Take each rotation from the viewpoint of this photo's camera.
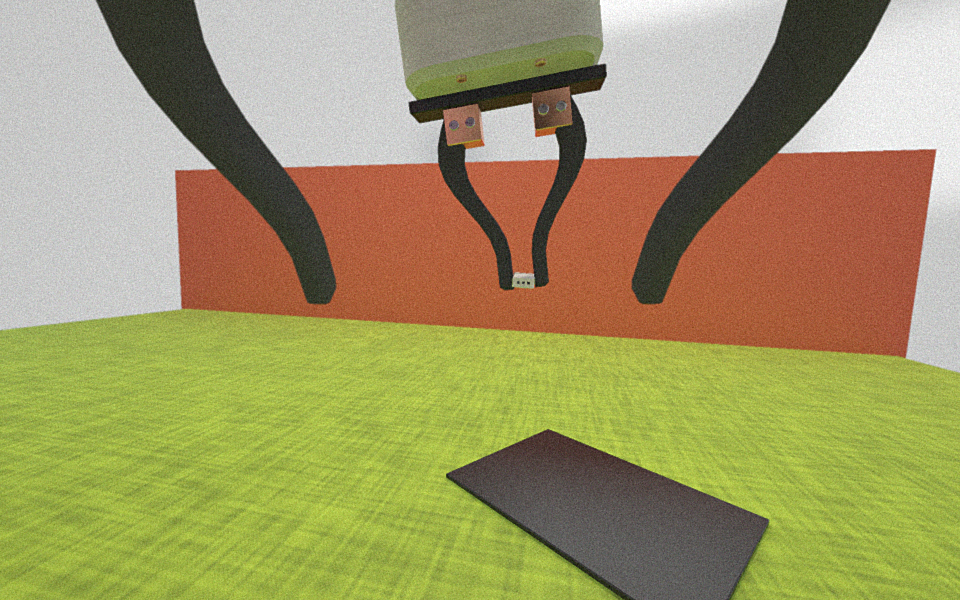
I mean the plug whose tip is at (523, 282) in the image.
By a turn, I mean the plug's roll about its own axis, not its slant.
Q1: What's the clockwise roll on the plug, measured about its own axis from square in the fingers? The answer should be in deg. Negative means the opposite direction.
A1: 11

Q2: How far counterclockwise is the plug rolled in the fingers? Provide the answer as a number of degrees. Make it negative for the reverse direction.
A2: -11
